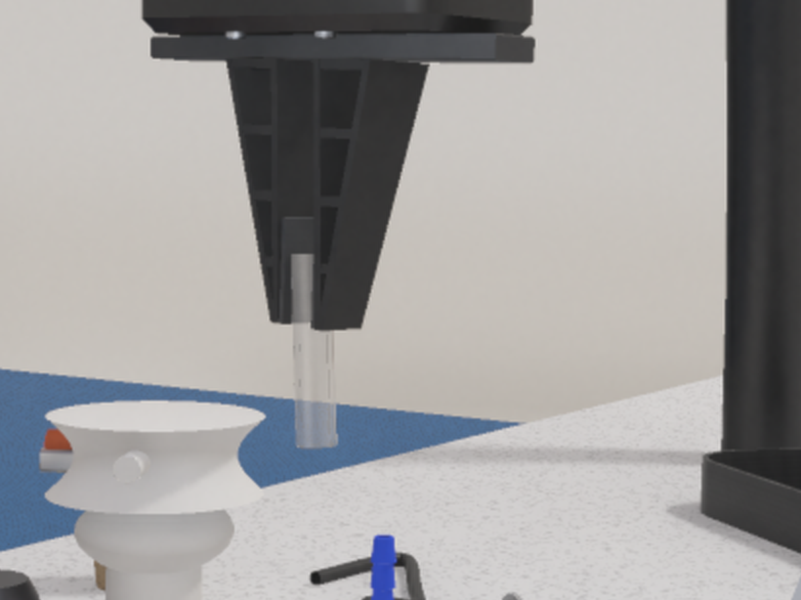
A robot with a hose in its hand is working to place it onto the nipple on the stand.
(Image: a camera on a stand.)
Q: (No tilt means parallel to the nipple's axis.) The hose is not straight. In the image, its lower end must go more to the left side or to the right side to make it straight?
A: left
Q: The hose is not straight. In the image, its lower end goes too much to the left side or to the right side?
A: right
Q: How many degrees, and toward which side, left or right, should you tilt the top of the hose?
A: 3 degrees, right
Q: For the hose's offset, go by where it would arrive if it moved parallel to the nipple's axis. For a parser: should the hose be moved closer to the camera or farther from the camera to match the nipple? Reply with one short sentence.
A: It should be moved farther from the camera.
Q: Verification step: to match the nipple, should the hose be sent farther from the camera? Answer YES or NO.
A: YES
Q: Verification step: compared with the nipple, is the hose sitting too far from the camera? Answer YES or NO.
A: NO
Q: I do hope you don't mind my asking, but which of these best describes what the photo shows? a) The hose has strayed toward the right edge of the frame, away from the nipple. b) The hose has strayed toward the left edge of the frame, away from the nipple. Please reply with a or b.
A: b
